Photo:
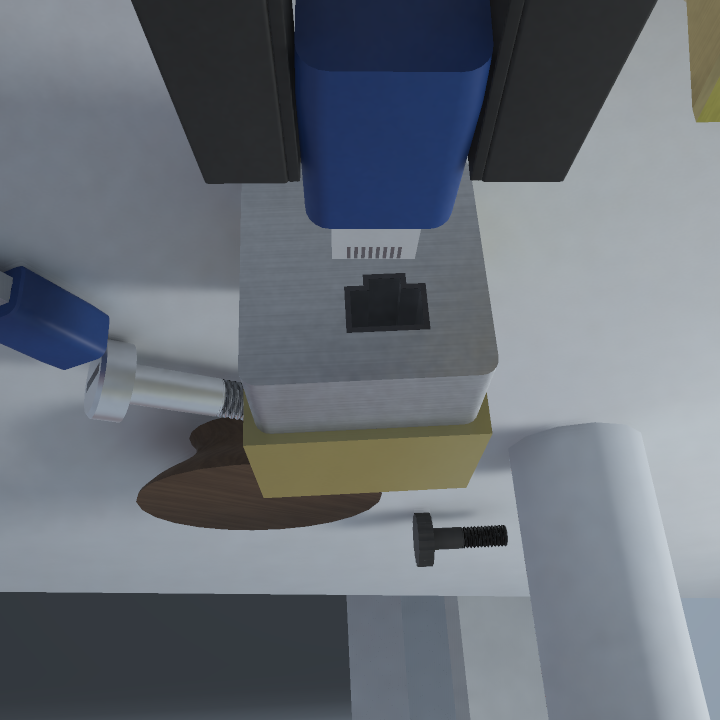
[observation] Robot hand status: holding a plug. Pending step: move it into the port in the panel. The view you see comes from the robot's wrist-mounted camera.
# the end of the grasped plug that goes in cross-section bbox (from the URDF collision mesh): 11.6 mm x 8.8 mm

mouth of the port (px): (386, 307)
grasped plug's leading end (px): (372, 238)
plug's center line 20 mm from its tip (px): (380, 157)
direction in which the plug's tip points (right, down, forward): [-0.03, 0.32, 0.95]
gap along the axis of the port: 21 mm
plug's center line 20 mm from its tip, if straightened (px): (377, 140)
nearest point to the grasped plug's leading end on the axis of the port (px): (392, 232)
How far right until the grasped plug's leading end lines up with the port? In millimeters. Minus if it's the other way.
3
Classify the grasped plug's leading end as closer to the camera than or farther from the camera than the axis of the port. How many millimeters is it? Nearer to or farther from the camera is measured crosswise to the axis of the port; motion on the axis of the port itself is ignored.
1 mm closer
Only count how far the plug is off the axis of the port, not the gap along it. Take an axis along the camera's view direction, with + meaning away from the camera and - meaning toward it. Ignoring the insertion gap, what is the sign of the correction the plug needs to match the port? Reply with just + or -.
+
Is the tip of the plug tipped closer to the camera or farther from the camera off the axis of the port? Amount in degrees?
7° farther
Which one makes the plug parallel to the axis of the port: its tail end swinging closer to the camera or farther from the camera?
farther
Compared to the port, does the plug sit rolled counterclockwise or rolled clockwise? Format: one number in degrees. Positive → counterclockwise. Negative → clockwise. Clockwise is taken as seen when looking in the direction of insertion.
-2
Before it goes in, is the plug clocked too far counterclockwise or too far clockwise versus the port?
clockwise
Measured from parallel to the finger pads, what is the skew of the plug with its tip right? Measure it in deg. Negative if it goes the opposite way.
-1
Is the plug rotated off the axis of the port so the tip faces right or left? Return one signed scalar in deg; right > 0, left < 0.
-1
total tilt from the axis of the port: 7°
